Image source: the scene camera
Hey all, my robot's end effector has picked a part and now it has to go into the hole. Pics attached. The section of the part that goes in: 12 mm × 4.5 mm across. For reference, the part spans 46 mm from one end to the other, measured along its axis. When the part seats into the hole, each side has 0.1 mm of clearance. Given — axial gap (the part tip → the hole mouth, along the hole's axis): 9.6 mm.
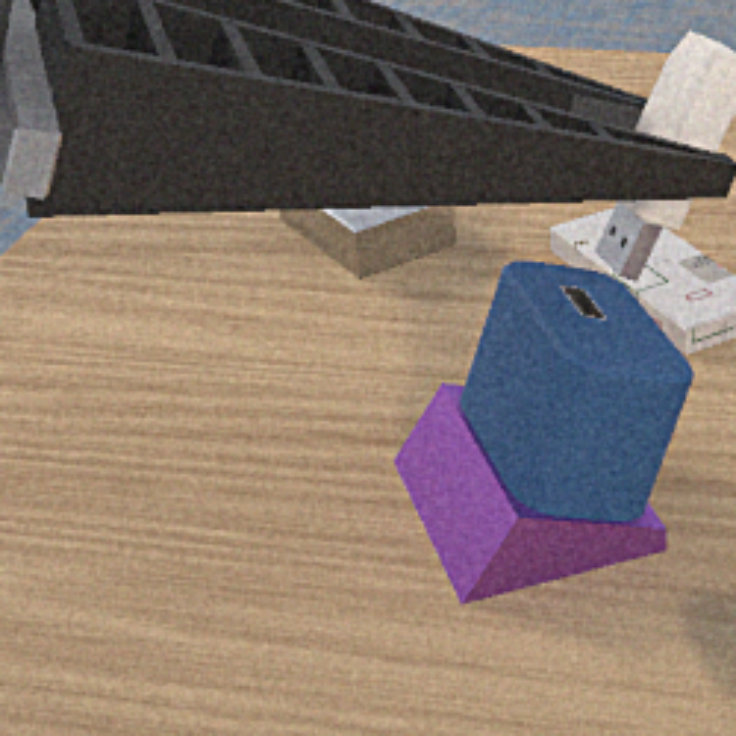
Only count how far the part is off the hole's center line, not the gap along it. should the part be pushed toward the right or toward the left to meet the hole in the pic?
toward the left
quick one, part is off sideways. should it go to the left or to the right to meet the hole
to the left
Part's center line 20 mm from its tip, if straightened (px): (648, 170)
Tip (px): (615, 266)
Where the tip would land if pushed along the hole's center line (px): (600, 310)
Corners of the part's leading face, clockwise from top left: (593, 250), (613, 256), (637, 282), (618, 276)
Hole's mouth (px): (582, 302)
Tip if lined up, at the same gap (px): (598, 257)
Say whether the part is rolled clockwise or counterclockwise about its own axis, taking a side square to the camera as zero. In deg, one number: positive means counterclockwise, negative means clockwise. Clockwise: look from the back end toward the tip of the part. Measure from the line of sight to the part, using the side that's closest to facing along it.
+31
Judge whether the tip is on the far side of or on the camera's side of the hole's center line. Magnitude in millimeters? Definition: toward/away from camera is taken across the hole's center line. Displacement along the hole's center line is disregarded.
1.2 mm to the camera's side
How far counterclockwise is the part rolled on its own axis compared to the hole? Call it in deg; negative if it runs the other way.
0
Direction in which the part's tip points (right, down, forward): [-0.41, 0.89, 0.19]
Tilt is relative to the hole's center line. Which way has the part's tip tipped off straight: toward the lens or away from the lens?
Toward the lens, by 6°.
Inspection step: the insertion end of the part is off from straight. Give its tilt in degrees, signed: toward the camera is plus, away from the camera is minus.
6°
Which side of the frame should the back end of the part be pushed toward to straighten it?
Left
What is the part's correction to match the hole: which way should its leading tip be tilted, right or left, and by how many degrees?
Right, 6 degrees
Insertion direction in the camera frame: [-0.30, 0.91, 0.28]
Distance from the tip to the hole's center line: 3.9 mm
